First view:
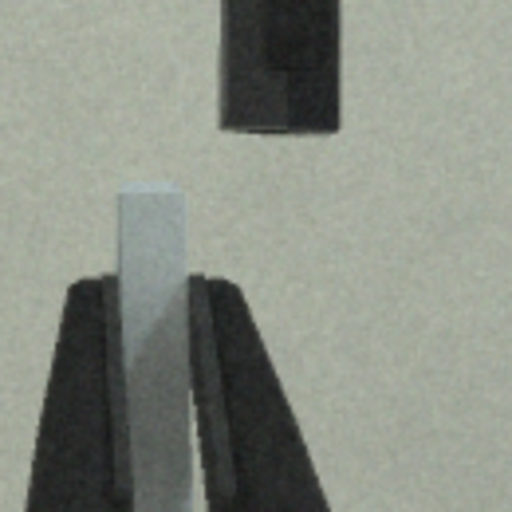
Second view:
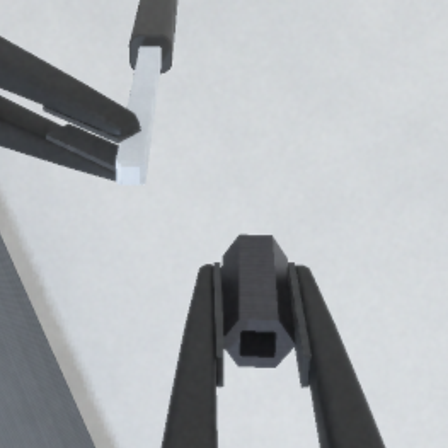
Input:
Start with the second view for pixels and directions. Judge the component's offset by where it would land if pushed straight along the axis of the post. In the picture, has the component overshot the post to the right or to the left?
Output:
It has overshot to the right.
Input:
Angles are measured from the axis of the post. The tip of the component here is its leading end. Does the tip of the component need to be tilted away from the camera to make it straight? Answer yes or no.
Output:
yes
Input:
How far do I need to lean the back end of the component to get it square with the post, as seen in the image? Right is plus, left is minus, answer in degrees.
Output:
2°
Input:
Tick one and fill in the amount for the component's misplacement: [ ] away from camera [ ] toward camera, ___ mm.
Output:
Away from camera, 15.5 mm
